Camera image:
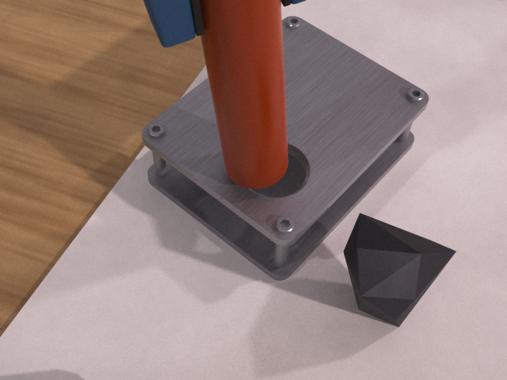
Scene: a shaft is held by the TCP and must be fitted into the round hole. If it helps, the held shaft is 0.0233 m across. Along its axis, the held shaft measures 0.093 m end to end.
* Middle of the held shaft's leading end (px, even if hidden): (256,164)
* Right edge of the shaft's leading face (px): (282,165)
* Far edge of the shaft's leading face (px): (258,143)
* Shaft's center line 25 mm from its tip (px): (251,123)
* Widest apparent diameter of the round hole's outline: 65 px
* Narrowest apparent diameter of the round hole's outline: 51 px
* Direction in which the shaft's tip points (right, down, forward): [0.07, 0.53, 0.84]
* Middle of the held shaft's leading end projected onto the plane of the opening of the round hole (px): (256,170)
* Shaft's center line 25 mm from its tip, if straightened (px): (259,119)
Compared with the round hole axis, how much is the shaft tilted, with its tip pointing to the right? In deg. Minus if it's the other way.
6
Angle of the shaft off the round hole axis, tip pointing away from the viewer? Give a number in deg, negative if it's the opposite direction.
4
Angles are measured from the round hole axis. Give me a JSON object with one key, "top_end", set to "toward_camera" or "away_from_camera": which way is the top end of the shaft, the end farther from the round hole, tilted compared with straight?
{"top_end": "toward_camera"}
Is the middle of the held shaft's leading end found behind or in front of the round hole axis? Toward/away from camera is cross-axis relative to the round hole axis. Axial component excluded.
In front
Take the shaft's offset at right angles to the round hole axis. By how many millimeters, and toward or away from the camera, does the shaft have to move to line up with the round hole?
1.6 mm away from the camera.
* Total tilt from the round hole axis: 7°
